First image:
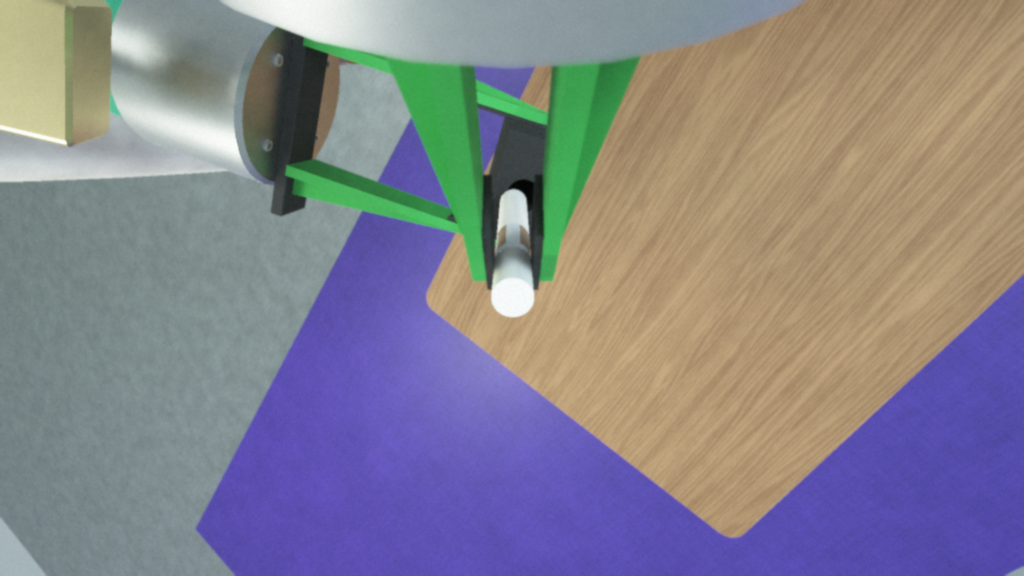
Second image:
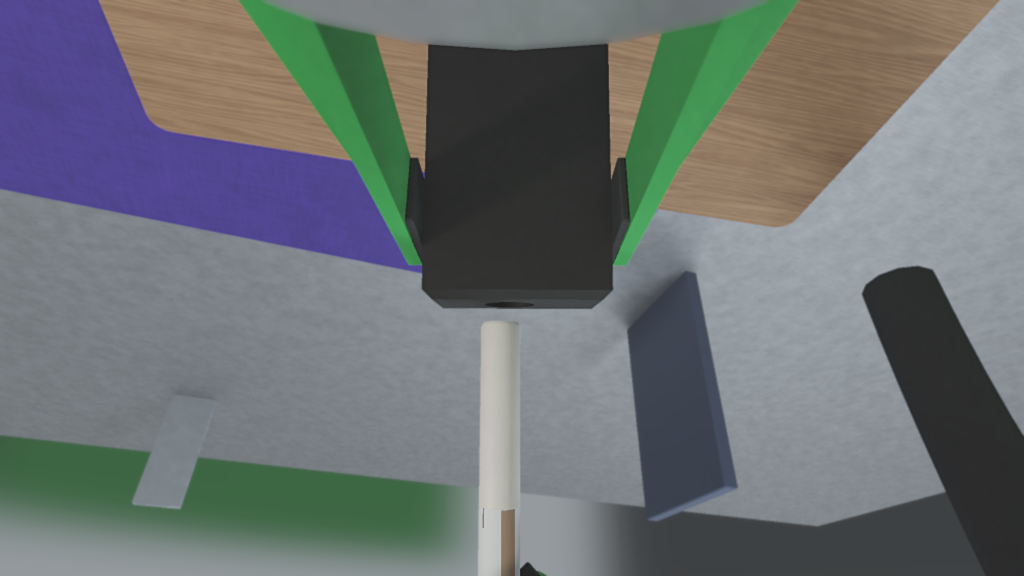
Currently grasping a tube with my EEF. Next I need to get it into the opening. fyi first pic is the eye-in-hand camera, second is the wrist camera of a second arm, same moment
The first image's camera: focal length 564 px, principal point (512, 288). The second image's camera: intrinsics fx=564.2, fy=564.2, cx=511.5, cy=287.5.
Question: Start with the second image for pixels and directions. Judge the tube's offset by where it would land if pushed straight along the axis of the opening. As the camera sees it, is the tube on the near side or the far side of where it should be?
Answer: the near side
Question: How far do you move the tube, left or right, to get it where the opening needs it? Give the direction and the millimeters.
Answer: 2.2 mm right
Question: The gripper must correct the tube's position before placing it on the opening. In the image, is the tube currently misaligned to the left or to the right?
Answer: To the left
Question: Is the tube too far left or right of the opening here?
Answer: left
